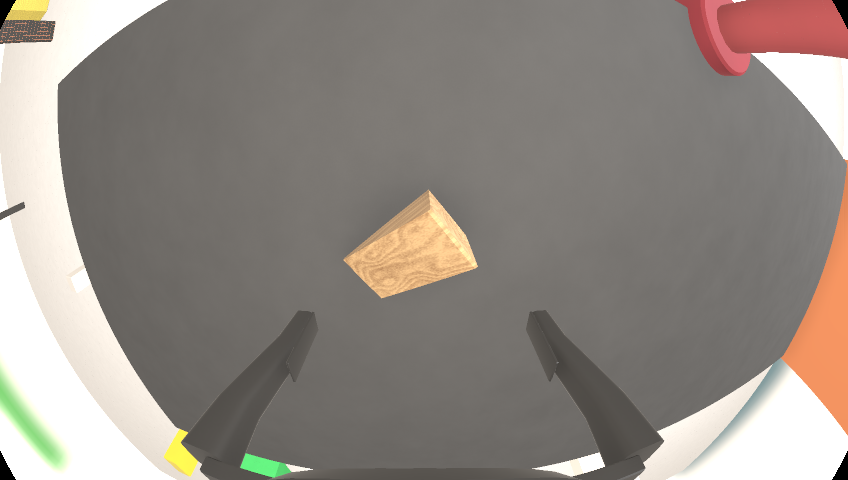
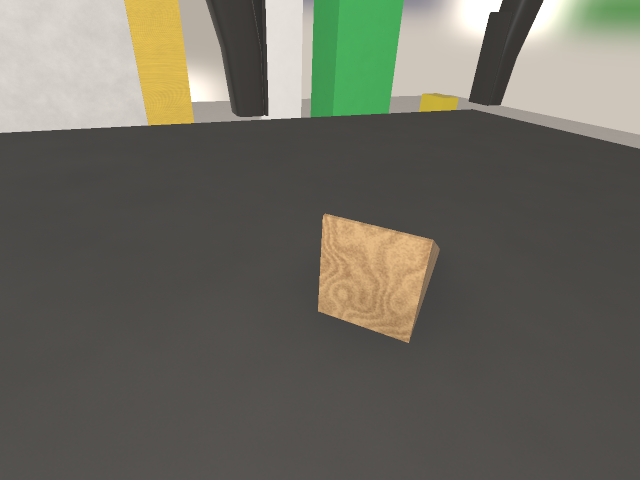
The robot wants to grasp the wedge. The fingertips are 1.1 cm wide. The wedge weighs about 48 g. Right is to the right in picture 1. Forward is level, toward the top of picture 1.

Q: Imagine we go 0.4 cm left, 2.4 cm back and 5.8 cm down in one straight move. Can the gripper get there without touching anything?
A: Yes.
